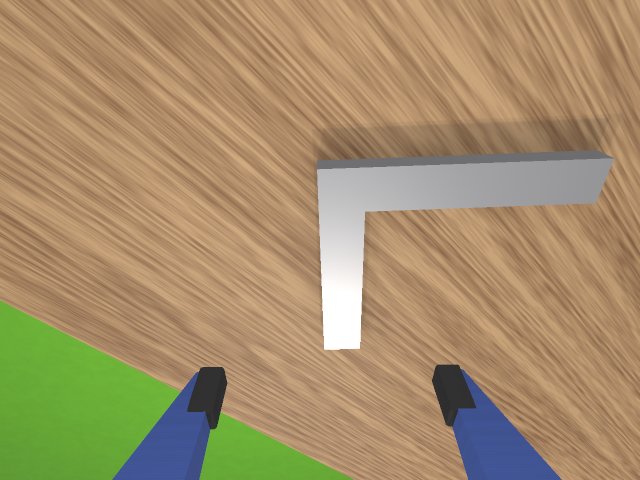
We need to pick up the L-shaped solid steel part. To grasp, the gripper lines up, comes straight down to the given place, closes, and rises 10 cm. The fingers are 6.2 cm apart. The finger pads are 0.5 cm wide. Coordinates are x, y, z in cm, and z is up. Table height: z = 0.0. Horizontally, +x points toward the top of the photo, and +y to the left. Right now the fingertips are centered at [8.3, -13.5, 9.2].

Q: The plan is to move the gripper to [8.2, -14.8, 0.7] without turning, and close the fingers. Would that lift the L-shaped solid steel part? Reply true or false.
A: true

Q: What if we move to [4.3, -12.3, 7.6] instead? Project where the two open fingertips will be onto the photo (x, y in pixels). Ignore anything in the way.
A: [218, 407] and [374, 405]

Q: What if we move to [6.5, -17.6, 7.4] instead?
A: [353, 364] and [519, 363]

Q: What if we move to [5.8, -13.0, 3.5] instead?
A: [247, 306] and [378, 305]
